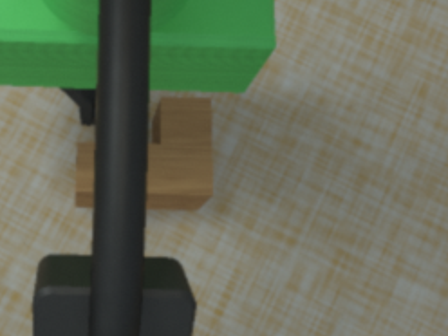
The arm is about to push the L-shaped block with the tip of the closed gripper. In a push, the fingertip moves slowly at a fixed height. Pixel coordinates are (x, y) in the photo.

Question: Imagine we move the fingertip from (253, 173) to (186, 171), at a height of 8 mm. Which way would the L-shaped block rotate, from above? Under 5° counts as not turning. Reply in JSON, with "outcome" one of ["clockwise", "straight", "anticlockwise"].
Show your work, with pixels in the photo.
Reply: In the photo, it goes mostly left.
The center of mass is at (151, 165). Projected to the push's height, it's at (149, 170).
The push's line passes through the center of mass.
Pushing left, through the center of mass, slides it with almost no turn.
Answer: {"outcome": "straight"}
